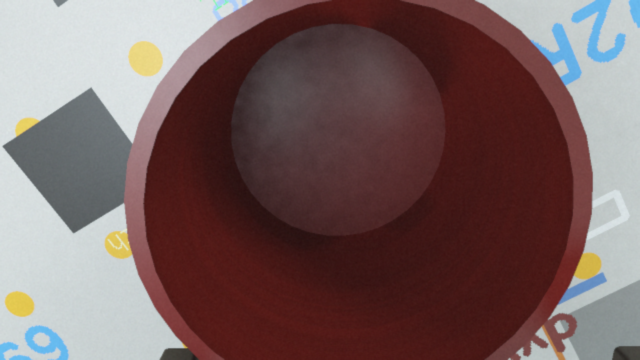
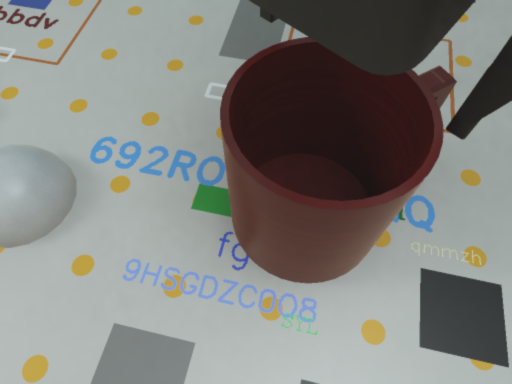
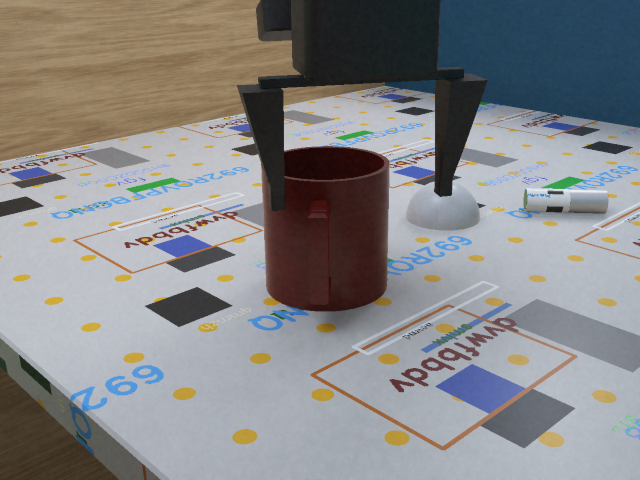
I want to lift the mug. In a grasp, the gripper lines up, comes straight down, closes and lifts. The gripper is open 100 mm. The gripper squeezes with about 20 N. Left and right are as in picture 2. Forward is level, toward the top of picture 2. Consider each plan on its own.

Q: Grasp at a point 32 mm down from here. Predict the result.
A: It's held firmly, and lifts cleanly.

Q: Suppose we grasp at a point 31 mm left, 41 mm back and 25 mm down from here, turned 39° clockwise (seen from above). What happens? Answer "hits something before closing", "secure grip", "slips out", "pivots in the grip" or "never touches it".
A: secure grip

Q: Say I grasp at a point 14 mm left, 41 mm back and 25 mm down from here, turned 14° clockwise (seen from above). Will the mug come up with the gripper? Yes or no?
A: Yes

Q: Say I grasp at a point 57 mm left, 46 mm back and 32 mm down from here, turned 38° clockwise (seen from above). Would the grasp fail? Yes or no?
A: Yes

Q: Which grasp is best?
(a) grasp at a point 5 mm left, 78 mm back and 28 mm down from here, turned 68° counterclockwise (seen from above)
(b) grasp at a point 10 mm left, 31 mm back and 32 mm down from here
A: (b)

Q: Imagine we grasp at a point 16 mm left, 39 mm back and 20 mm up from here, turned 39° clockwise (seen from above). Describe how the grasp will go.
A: The fingers miss it, and close on air.

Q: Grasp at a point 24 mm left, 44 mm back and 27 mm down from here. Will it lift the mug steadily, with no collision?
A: Yes

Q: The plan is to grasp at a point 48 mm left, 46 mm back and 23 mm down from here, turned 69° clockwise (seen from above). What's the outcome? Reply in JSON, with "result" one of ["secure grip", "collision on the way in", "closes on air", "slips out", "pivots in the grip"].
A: {"result": "collision on the way in"}

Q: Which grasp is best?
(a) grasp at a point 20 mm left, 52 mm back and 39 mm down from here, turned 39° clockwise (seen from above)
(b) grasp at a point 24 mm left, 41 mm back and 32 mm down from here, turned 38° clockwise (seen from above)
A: (b)
